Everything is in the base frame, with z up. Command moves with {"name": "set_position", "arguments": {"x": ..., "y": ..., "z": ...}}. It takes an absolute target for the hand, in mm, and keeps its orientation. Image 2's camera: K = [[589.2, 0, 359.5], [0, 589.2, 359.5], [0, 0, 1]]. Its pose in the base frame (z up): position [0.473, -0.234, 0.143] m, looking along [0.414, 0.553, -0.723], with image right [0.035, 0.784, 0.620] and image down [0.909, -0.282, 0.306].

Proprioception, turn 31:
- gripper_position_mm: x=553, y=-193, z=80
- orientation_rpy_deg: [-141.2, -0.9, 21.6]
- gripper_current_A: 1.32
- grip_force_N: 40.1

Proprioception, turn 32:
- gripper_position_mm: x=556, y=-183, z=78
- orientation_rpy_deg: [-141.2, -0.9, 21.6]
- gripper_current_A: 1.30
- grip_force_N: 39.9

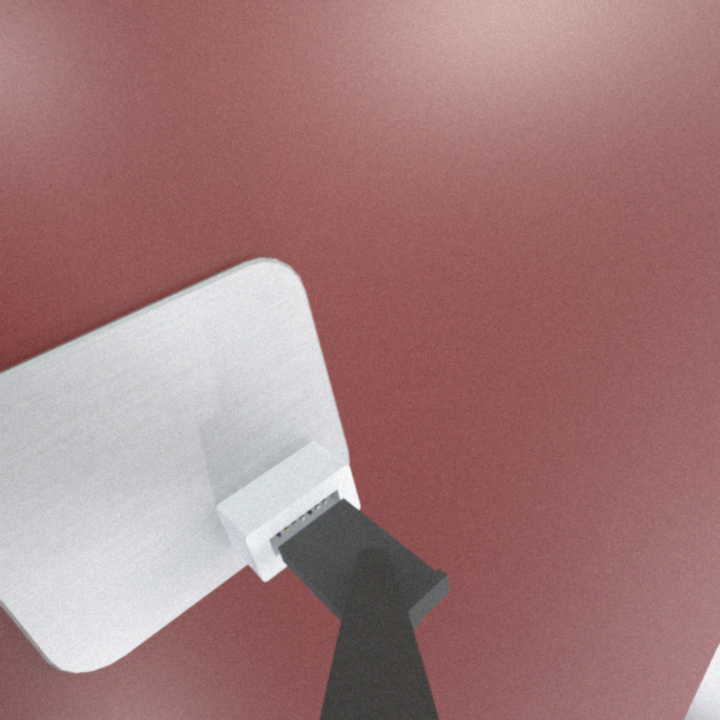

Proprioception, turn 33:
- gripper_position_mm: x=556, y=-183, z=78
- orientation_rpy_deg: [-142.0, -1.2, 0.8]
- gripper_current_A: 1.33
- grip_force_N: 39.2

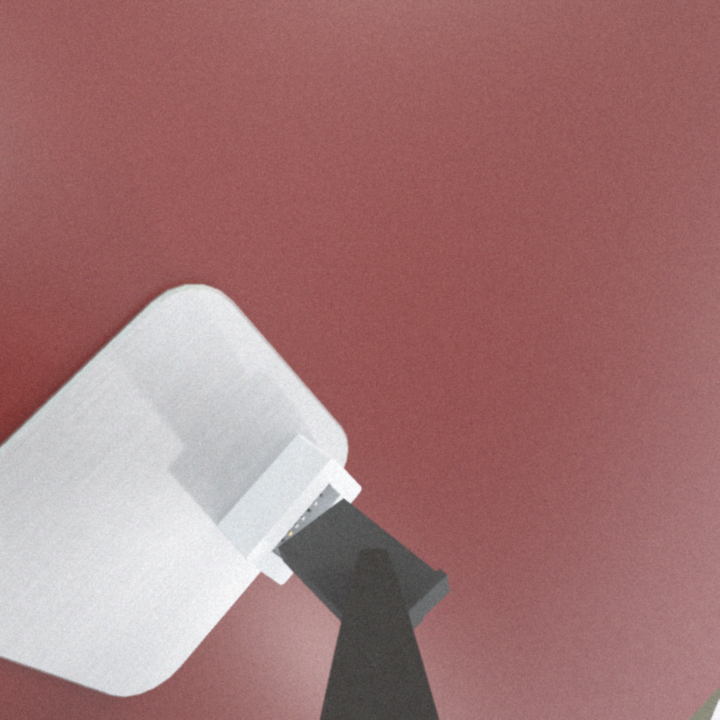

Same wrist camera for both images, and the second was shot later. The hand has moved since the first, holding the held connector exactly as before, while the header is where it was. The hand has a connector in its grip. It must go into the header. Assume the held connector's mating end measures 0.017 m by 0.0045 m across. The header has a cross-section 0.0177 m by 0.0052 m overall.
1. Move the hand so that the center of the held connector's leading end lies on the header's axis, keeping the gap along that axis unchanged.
{"name": "set_position", "arguments": {"x": 556, "y": -183, "z": 78}}

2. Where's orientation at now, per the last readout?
[-142.0, -1.2, 0.8]
